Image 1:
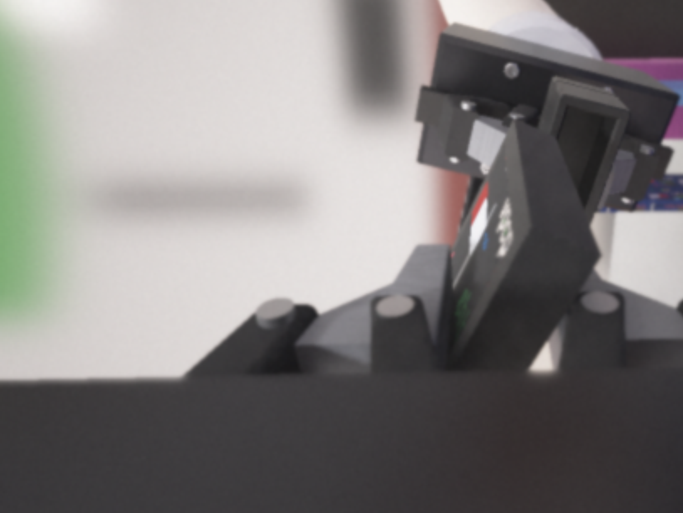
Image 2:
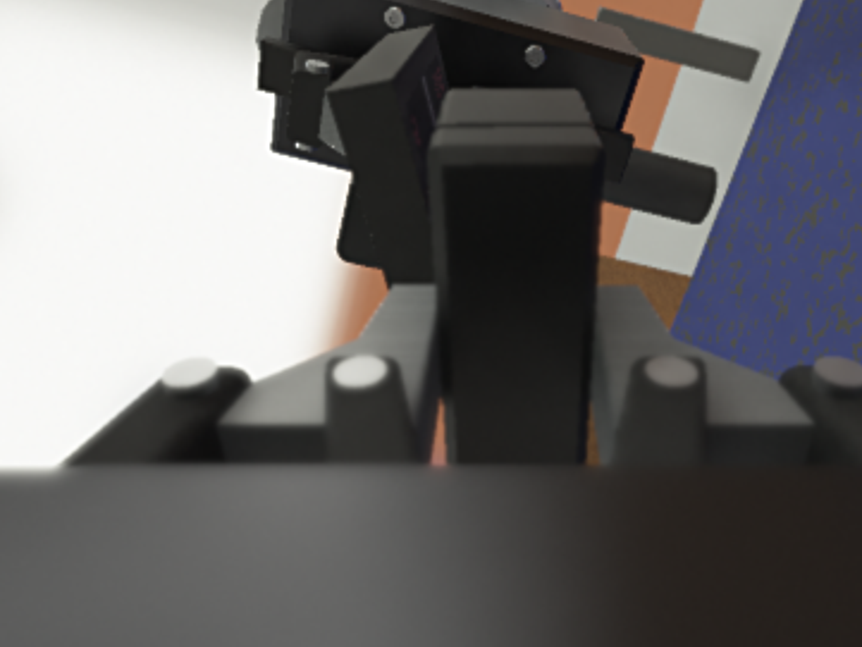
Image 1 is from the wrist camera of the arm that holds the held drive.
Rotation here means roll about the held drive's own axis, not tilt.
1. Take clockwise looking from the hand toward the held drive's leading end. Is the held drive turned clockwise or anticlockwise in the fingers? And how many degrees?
25.7 deg clockwise
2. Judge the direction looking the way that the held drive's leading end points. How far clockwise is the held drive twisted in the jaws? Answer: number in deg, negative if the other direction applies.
25.7
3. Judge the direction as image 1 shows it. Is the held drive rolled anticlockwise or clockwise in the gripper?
clockwise
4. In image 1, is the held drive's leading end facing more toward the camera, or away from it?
away
